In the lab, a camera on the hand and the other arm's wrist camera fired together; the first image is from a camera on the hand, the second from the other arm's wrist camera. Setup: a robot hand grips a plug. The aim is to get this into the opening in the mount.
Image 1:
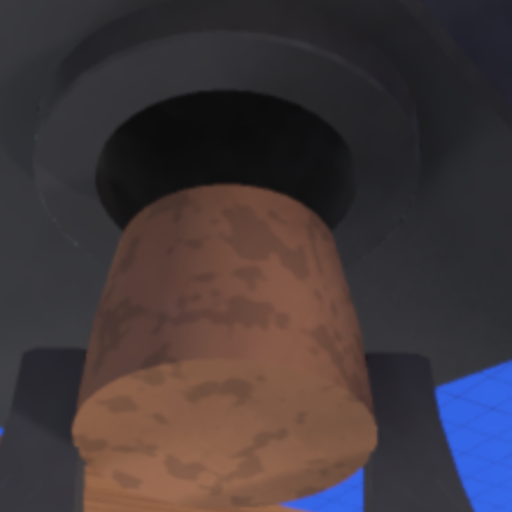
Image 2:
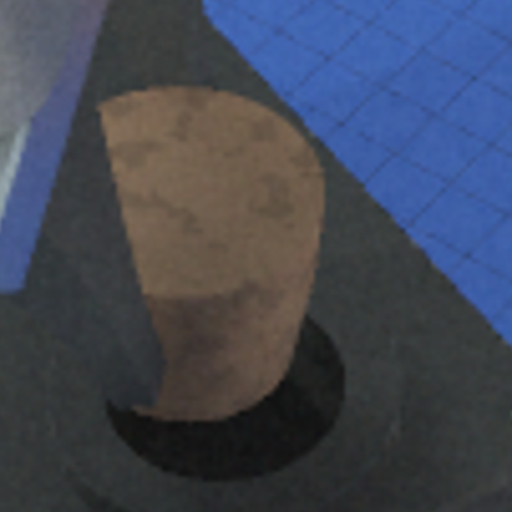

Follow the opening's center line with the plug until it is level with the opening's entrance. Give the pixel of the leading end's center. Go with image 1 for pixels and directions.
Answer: (227, 209)
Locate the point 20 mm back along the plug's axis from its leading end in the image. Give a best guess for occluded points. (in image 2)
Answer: (182, 206)
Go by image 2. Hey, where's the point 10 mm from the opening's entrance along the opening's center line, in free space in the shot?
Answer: (218, 324)
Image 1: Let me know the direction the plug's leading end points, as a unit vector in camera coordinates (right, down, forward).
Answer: [0.02, -0.86, 0.51]
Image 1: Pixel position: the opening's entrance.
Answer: (226, 187)
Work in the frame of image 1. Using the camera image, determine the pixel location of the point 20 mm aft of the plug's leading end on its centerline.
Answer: (224, 420)
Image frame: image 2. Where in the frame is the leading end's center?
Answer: (189, 339)
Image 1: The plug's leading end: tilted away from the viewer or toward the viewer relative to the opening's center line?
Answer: Away
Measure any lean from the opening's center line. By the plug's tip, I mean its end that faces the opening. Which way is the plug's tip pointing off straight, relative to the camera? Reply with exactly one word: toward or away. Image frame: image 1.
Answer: away
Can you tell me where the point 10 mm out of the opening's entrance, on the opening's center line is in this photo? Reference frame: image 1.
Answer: (224, 262)
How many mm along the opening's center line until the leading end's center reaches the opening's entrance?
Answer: 7.3 mm
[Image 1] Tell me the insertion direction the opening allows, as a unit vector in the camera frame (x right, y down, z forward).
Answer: [0.02, -0.88, 0.47]
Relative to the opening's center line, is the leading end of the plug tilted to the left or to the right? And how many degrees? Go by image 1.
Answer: 0°
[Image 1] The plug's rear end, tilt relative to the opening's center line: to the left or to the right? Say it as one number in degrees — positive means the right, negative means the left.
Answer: 0
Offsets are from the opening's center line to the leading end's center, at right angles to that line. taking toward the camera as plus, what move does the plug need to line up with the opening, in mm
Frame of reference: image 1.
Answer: +3.6 mm
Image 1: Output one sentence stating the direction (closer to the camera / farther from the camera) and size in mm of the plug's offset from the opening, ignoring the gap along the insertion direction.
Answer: The plug is 3.6 mm farther from the camera.
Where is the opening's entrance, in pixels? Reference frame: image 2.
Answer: (224, 383)
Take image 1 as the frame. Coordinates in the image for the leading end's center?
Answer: (227, 262)
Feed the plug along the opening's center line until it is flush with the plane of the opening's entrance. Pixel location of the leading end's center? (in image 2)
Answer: (194, 382)
